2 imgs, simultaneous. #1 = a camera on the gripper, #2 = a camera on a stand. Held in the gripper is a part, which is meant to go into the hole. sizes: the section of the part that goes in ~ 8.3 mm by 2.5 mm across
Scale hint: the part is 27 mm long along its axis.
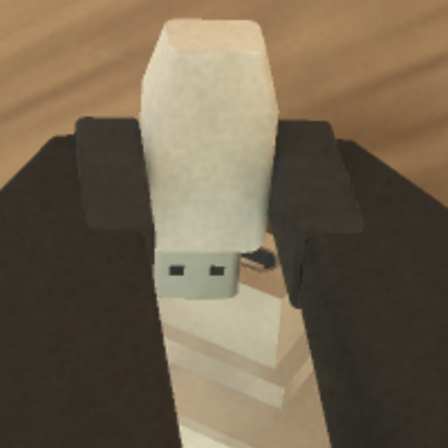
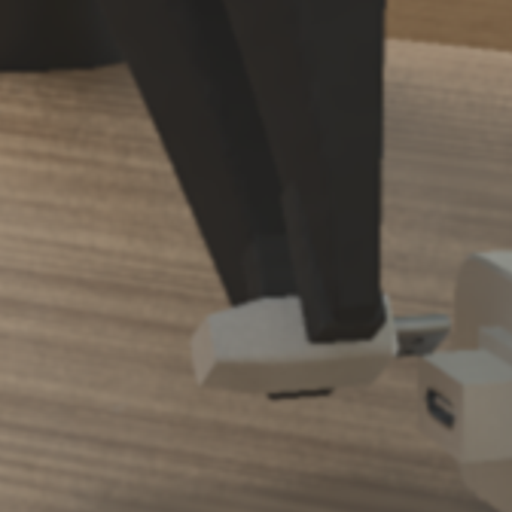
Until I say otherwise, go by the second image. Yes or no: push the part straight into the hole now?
No. Roll the part 34° clockwise, as seen from its tail end. Move the part 8 mm down in the image and 2 mm away from the camera. Then slide it straight in.
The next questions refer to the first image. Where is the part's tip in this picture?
(192, 291)
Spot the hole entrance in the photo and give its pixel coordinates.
(232, 249)
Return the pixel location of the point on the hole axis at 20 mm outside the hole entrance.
(250, 67)
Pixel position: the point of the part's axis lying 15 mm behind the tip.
(204, 153)
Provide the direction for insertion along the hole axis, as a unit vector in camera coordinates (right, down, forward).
[-0.02, 0.90, 0.43]
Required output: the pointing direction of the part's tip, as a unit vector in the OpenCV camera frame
[-0.02, 0.90, 0.43]
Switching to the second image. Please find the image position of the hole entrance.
(439, 407)
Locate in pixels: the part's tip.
(439, 334)
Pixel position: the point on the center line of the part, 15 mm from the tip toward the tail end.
(309, 343)
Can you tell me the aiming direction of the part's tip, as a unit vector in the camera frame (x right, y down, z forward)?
[0.92, -0.06, 0.40]
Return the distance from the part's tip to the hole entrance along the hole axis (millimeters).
0 mm
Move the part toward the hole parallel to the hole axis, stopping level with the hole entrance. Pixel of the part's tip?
(440, 334)
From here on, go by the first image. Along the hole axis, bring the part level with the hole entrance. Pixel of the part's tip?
(192, 293)
